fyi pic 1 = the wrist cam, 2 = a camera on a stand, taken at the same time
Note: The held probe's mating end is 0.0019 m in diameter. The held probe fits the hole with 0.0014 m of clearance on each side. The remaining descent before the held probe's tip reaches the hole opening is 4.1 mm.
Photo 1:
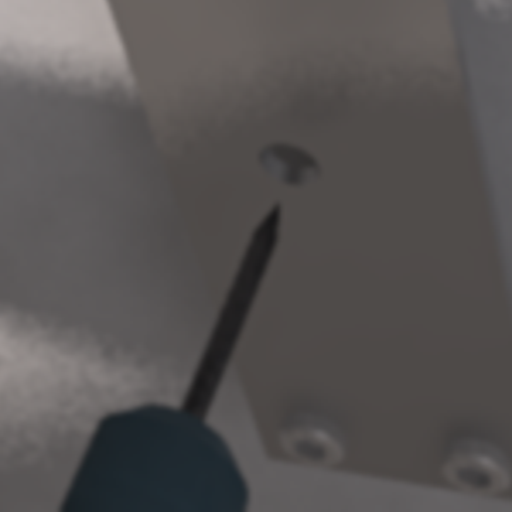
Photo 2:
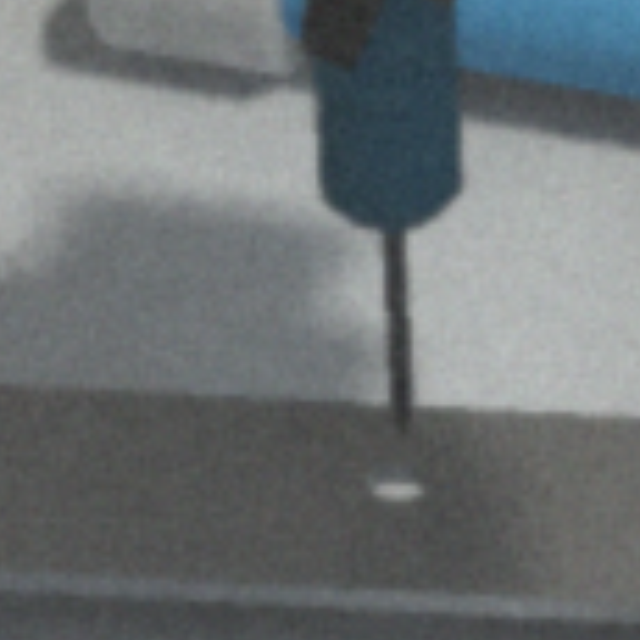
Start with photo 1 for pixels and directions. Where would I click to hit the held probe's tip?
(278,204)
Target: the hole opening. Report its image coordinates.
(289,164)
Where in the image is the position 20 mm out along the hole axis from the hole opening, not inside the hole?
(218,399)
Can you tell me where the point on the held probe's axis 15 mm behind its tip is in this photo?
(203,387)
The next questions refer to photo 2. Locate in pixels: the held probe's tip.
(404,437)
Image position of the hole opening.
(398,480)
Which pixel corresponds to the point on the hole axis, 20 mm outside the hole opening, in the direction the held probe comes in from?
(399,256)
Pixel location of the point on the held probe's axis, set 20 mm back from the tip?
(391,195)
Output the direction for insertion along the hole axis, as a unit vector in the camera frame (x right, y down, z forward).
[-0.04, 0.89, 0.46]
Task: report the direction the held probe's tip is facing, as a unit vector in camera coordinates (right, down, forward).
[0.02, 0.94, 0.35]
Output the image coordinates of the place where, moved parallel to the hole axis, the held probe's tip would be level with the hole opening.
(403,483)
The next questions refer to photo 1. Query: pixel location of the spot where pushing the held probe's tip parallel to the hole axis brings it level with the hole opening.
(291,160)
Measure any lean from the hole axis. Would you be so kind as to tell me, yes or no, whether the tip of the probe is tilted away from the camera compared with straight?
No
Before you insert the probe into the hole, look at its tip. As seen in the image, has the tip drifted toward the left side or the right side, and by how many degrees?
The right side, 5.0 degrees
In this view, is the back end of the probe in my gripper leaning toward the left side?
Yes
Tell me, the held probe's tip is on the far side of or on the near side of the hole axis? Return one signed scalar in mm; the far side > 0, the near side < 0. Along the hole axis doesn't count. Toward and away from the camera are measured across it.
-1
